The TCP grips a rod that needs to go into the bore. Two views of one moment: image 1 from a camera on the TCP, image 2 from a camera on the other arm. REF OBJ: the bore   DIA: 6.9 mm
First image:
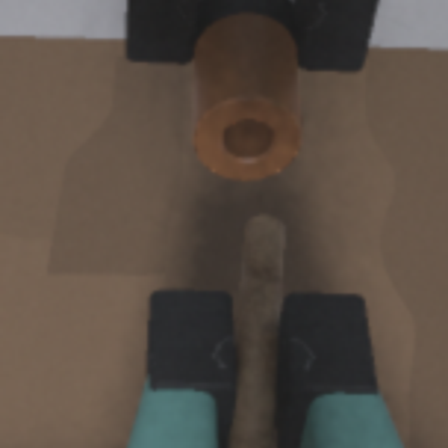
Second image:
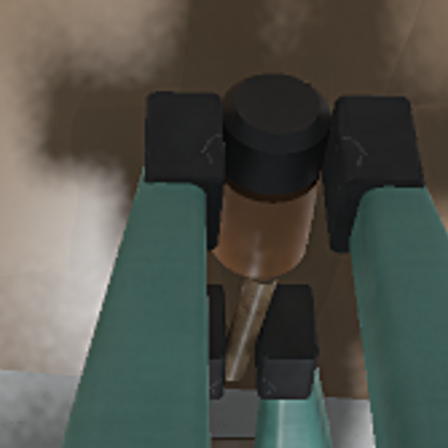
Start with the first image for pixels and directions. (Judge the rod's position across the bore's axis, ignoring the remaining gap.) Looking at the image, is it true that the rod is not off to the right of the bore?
No
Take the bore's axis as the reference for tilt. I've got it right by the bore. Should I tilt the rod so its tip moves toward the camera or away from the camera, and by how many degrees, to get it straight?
Tip away from the camera, 3°
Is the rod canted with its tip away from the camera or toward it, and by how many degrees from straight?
Tip toward the camera, 3°
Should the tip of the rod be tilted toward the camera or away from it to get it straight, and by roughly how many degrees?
Away from the camera, 3°
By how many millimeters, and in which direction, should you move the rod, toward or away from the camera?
3.7 mm toward the camera
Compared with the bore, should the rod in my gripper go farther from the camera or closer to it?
It should go closer to the camera.
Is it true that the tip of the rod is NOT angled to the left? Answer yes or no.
yes
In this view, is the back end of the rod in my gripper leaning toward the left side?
Yes
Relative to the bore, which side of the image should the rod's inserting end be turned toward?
Left
